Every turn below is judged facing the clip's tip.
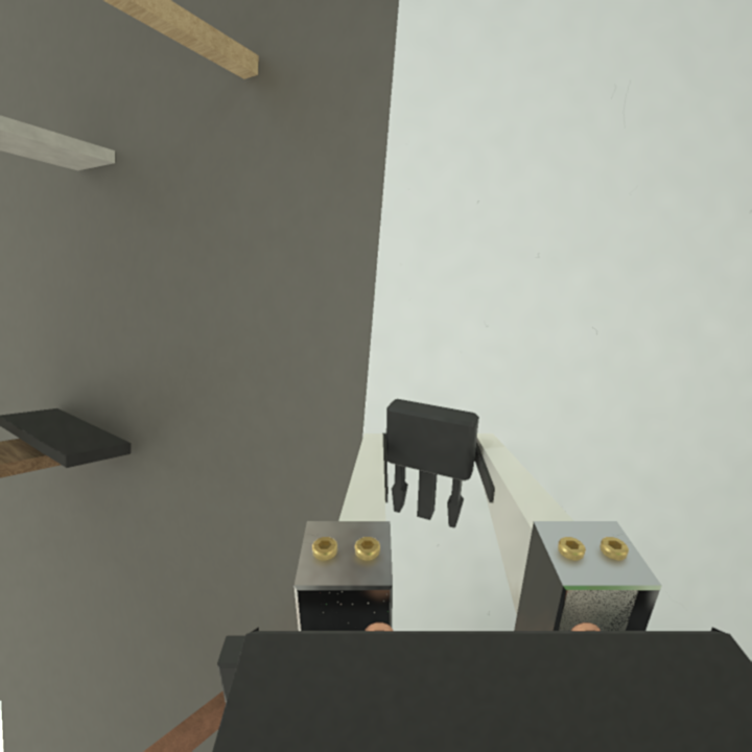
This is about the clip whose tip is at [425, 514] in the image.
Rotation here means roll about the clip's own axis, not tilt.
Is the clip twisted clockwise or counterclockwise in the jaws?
counterclockwise
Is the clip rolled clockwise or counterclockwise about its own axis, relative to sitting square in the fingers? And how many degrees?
counterclockwise, 22°
